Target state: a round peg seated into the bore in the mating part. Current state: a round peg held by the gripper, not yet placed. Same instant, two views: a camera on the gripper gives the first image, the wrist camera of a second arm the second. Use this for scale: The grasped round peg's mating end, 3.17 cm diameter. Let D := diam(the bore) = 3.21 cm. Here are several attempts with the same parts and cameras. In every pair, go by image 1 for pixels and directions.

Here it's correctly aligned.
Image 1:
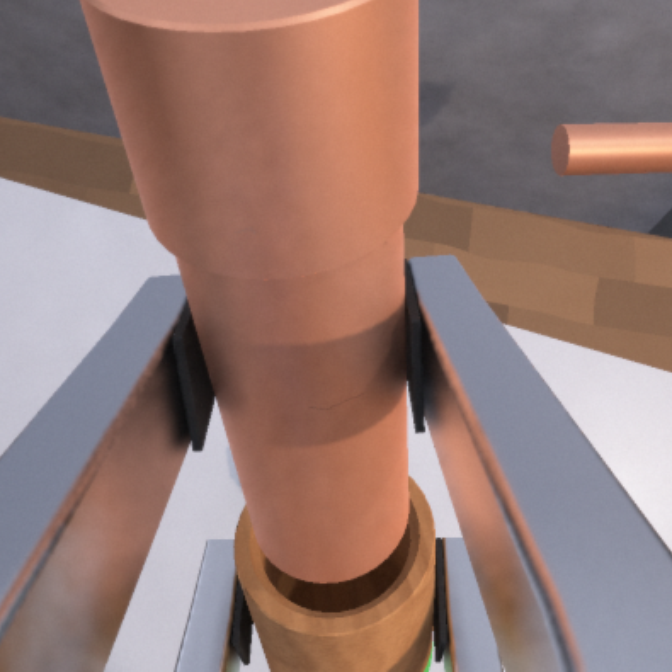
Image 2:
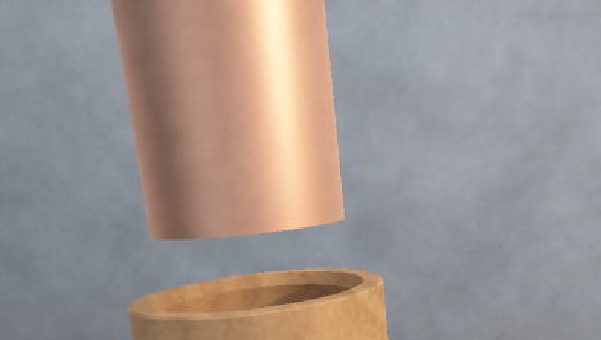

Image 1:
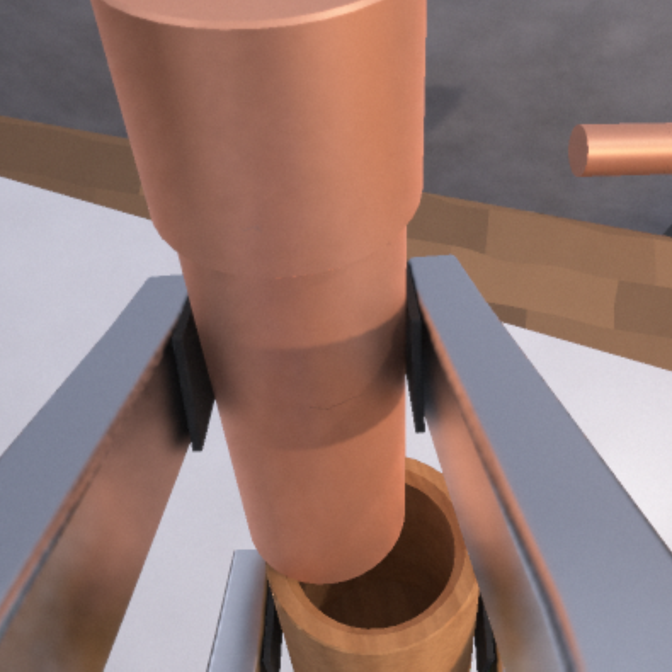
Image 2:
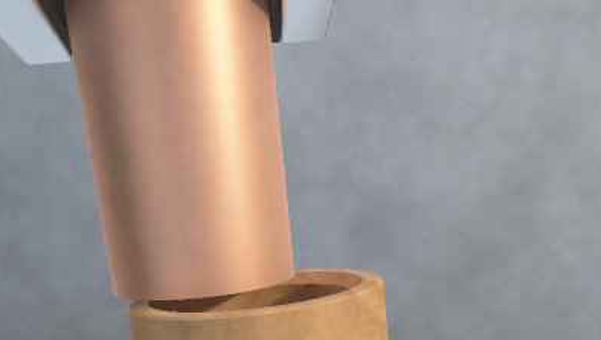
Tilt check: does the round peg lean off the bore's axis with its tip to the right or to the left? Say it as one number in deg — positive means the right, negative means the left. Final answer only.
-1

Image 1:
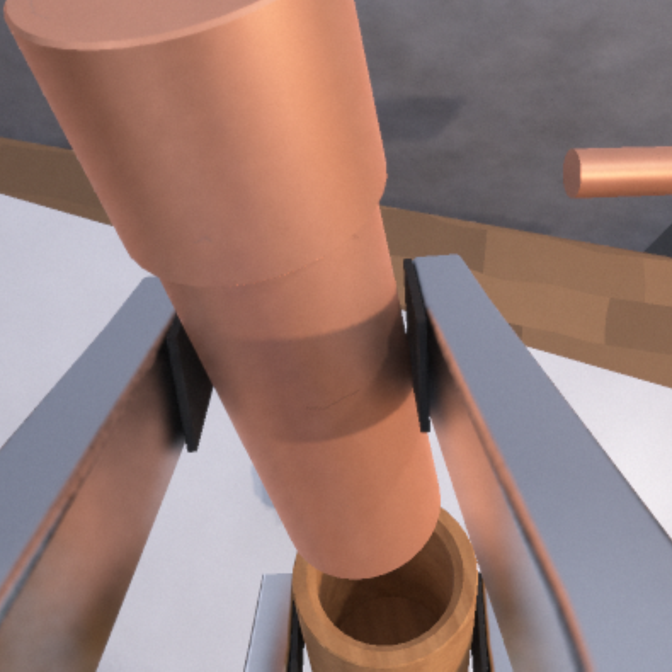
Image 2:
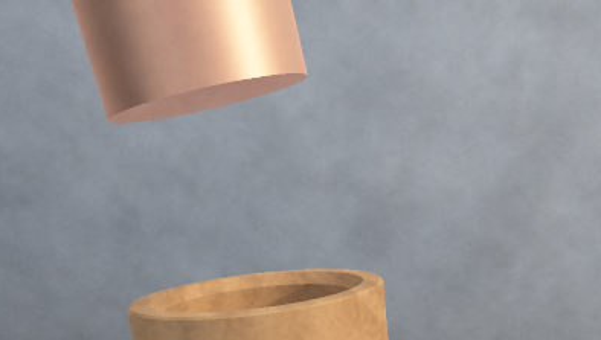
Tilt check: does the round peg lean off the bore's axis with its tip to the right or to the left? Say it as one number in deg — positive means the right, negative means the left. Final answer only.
+7
